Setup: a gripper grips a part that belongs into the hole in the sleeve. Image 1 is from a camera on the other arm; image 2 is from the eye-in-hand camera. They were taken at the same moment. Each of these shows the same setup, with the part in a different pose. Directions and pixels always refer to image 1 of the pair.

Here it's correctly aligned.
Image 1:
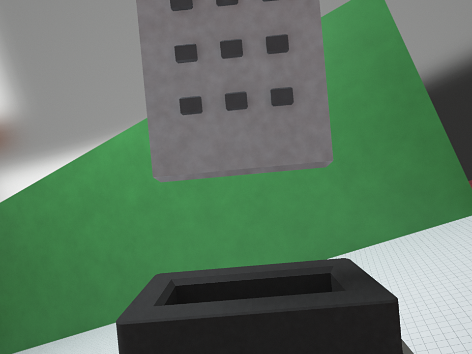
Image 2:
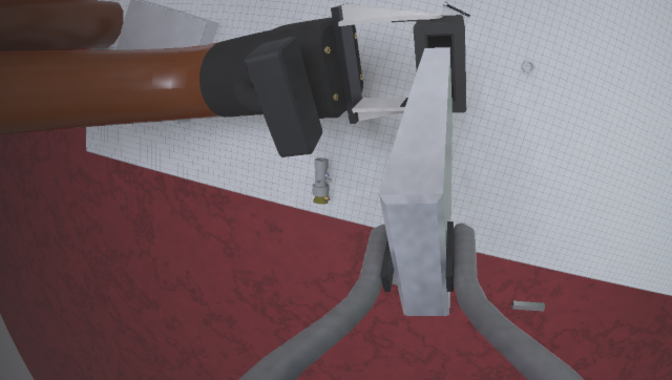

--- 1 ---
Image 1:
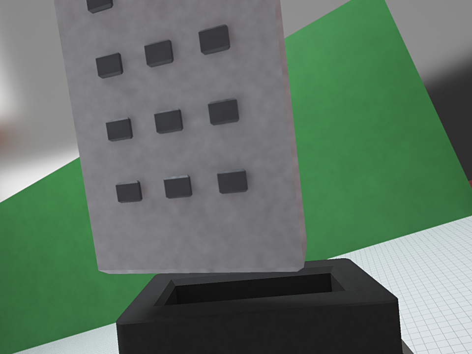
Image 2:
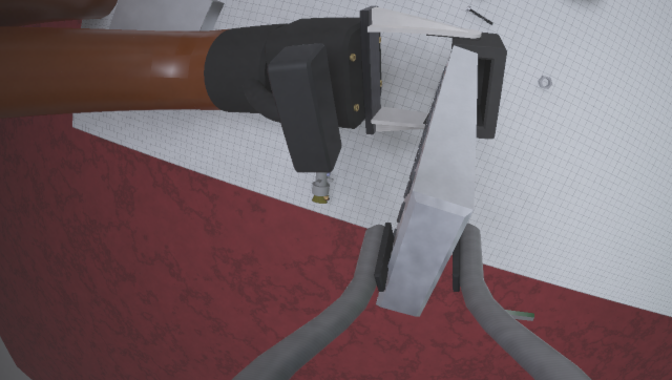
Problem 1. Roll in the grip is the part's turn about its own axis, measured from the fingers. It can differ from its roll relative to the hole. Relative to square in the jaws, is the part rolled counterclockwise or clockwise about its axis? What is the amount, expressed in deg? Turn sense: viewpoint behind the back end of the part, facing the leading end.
20.4° clockwise
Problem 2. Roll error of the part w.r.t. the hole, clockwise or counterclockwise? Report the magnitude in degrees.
14.7° clockwise
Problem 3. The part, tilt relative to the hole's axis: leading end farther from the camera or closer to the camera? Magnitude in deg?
3.4° farther
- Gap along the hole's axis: 10.4 mm

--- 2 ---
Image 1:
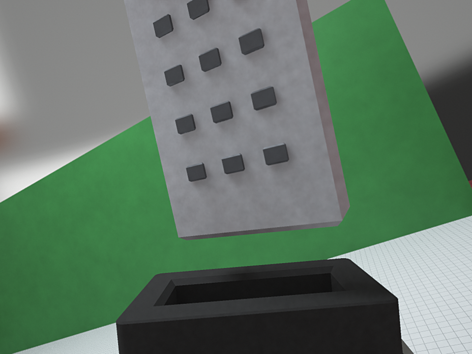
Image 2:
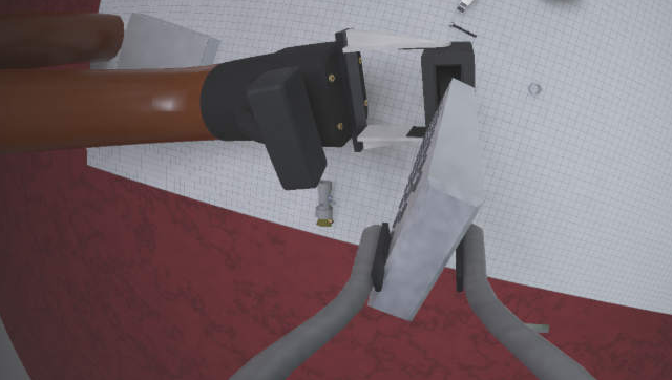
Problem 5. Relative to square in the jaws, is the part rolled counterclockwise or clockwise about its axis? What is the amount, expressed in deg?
26.8° clockwise
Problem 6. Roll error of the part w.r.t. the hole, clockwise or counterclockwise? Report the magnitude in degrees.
26.7° clockwise
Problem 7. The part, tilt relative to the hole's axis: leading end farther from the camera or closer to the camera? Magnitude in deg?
1.6° farther
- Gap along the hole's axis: 14.2 mm

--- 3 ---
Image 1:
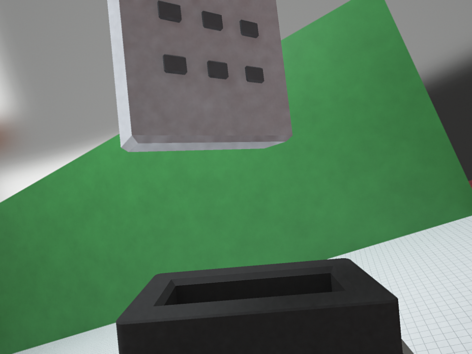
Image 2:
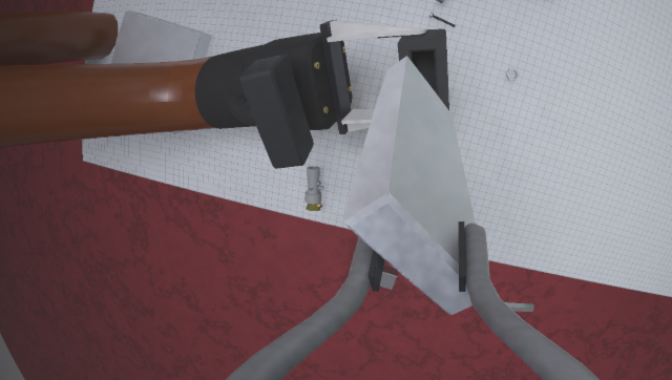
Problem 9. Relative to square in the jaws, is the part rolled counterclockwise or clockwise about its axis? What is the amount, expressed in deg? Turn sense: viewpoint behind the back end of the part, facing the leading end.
31.9° counterclockwise
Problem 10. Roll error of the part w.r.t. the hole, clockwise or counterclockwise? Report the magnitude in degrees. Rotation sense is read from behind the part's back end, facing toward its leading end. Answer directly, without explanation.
31.8° counterclockwise
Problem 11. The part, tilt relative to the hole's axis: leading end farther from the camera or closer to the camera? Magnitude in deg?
3.8° closer
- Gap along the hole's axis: 35.7 mm

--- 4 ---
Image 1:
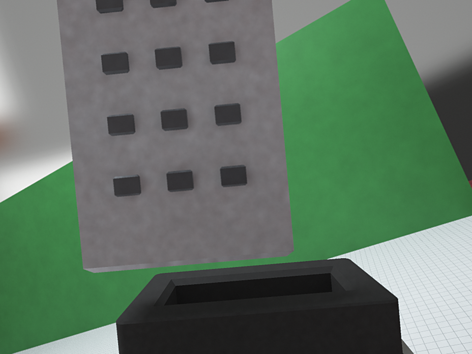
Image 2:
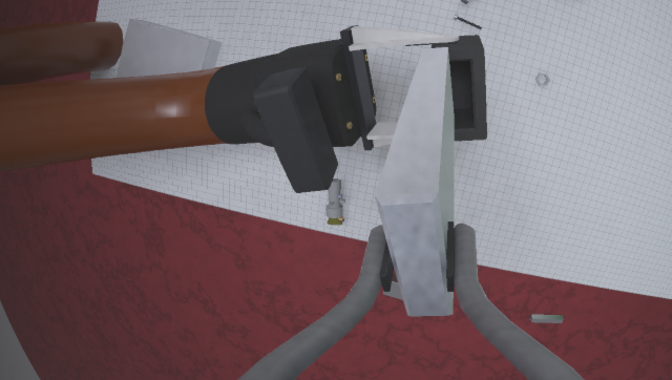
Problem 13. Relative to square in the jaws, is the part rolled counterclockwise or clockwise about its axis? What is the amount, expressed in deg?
2.7° counterclockwise
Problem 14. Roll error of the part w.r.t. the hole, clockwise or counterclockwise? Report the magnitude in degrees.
0.4° counterclockwise
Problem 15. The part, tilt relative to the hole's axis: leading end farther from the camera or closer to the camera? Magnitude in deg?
0.0°
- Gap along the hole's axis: 10.9 mm

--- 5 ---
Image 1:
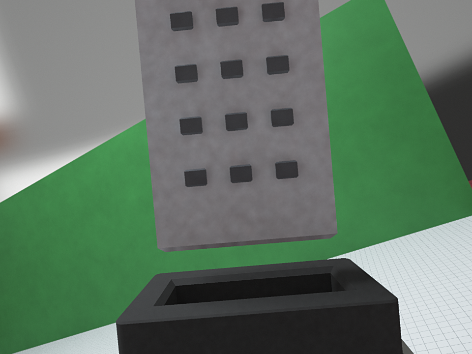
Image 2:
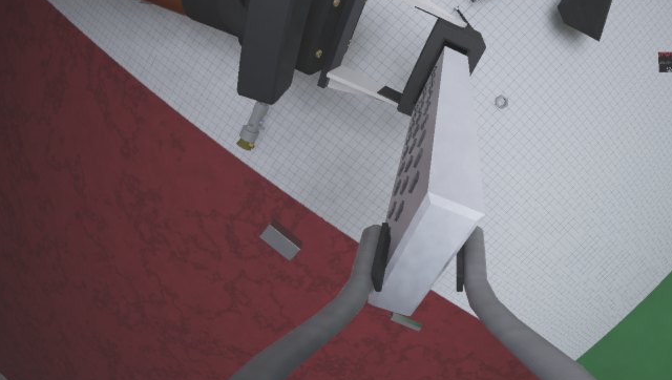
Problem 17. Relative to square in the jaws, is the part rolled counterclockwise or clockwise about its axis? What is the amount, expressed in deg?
27.8° clockwise
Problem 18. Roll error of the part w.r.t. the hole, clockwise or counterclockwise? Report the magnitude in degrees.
0.0°
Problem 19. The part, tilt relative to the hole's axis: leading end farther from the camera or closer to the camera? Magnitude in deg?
0.2° farther
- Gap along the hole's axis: 11.2 mm
